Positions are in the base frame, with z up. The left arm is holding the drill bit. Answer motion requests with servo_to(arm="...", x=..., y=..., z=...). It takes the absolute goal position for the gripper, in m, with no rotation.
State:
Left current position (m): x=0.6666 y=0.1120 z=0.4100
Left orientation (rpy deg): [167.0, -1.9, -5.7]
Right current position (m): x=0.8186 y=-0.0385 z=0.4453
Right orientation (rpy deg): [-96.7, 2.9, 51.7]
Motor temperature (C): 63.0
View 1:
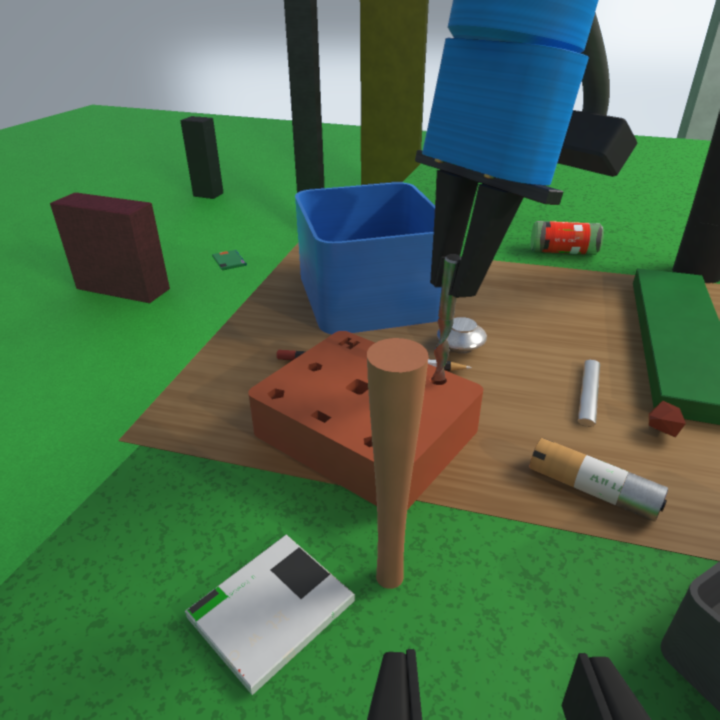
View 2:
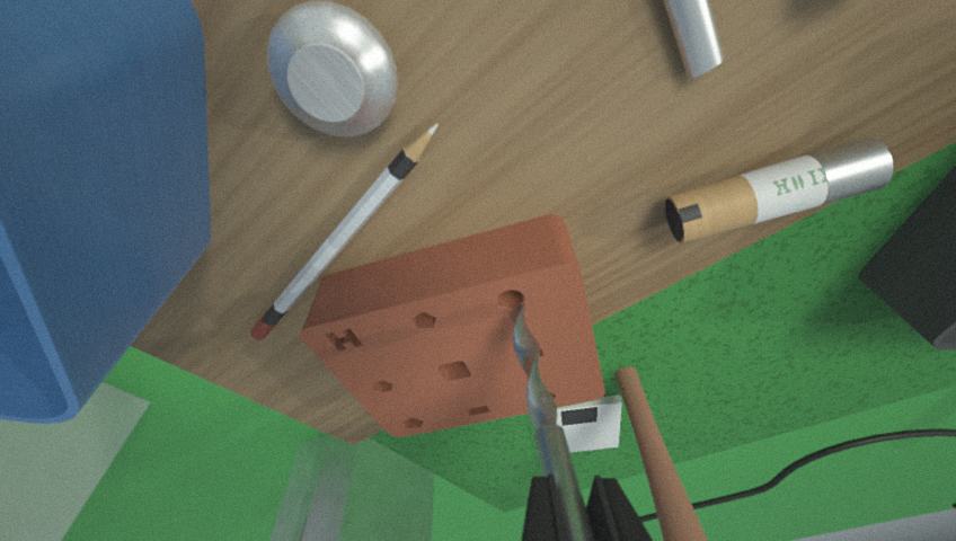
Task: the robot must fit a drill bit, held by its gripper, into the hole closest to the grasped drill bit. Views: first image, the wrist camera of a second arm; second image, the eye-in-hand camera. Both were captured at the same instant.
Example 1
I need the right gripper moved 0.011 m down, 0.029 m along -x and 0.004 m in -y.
servo_to(arm="right", x=0.7896, y=-0.0425, z=0.4343)

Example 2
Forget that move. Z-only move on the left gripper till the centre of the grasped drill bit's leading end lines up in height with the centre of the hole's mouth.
servo_to(arm="left", x=0.6666, y=0.1120, z=0.4067)
